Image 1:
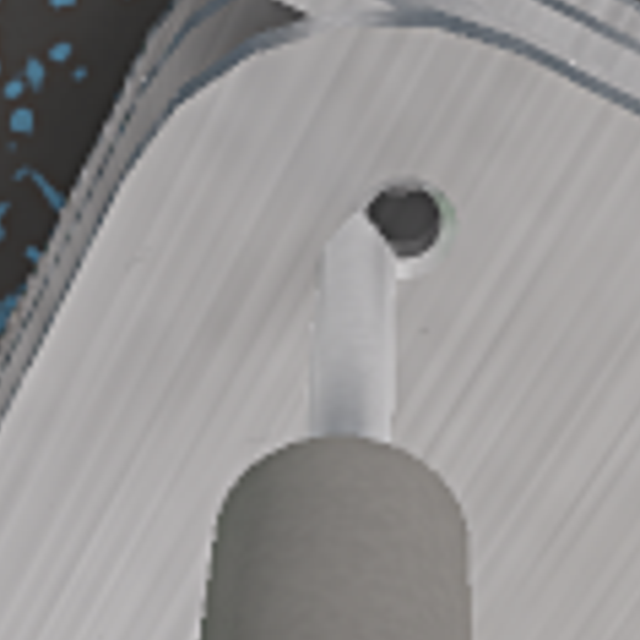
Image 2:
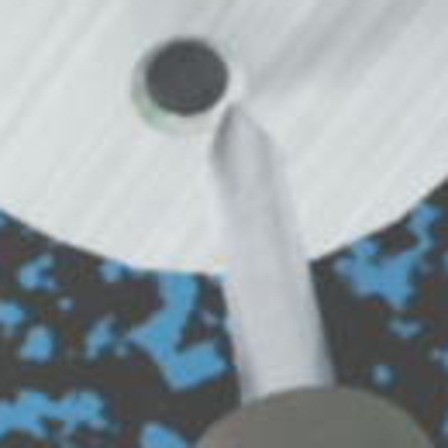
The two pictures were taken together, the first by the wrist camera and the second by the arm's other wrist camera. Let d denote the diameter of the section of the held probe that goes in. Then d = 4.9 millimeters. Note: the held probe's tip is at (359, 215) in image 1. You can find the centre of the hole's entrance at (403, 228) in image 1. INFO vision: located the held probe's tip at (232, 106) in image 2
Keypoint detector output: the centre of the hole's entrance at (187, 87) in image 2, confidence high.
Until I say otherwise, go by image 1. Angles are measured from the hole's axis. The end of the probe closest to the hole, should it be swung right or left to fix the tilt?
It should be swung left.
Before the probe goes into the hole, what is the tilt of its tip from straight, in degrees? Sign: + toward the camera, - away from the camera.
+2°
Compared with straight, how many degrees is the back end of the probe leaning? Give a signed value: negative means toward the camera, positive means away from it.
+2°
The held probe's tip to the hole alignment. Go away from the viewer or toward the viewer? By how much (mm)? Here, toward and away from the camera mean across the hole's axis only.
1.2 mm away
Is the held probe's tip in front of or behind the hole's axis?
In front
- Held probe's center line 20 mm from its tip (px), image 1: (351, 361)
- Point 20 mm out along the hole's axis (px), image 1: (415, 365)
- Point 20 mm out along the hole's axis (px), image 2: (200, 267)
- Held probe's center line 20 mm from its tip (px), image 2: (266, 278)
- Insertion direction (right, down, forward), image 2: [0.00, -0.66, 0.75]
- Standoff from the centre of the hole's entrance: 0.2 mm
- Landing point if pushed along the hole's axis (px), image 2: (232, 104)
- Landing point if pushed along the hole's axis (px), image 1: (359, 214)
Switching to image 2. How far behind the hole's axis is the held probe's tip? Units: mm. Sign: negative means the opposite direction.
1.5
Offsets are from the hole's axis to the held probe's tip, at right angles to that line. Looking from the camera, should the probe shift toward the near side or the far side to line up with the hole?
Near side
